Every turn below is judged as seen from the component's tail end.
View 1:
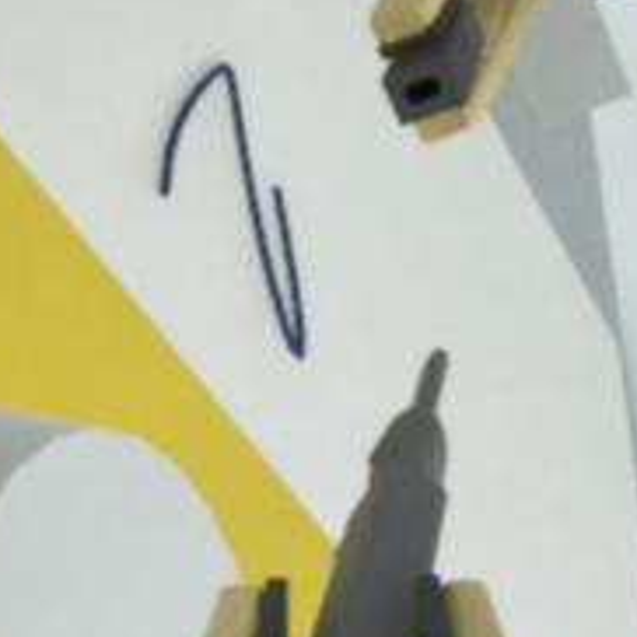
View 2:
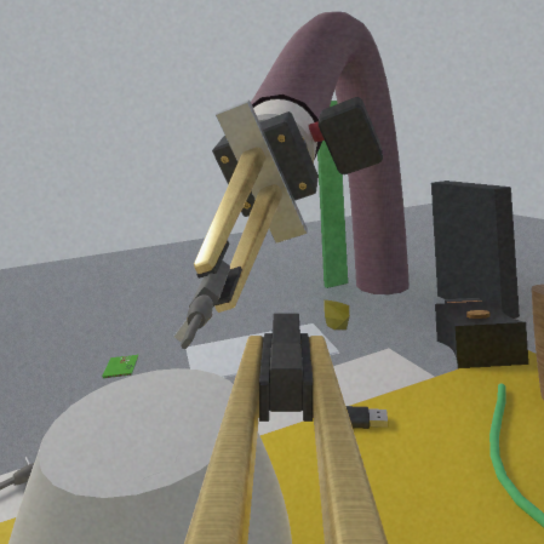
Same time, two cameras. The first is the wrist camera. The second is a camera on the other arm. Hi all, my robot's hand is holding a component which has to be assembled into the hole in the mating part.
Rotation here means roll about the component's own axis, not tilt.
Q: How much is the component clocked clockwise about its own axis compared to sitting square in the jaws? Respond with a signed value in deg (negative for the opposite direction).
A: 30

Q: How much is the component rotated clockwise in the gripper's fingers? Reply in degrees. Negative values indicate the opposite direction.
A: 30

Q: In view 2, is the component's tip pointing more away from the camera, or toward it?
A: toward
